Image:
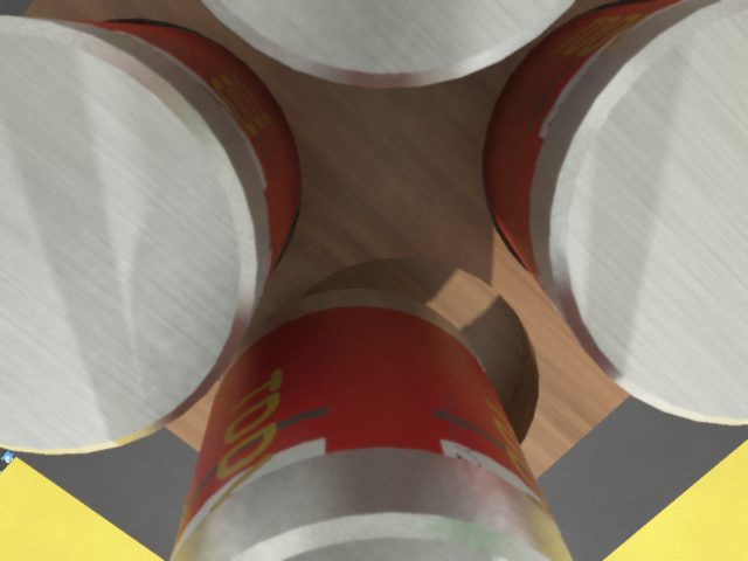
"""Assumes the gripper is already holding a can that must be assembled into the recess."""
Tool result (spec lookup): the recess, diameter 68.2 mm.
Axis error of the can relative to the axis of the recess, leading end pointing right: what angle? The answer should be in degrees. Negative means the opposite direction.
-4
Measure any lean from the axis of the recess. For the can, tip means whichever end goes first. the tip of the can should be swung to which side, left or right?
right
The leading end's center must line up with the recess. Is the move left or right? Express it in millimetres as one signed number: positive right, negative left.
11
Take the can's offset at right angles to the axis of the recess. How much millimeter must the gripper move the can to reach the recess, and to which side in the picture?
11 mm to the right
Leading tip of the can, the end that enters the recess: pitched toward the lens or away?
Toward the lens
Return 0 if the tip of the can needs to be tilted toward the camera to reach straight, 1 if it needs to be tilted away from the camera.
1
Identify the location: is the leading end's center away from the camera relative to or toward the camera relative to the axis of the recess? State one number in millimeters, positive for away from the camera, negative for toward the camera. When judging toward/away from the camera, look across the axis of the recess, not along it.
3
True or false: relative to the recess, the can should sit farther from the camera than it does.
False
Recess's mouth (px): (399, 391)
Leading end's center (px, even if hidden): (353, 413)
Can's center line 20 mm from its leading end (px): (357, 461)
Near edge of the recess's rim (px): (399, 257)
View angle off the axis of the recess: 27 degrees
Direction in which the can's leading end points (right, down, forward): [-0.08, -0.34, 0.94]
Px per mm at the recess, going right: 4.1
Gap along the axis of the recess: 4 mm
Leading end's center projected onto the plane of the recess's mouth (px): (354, 404)
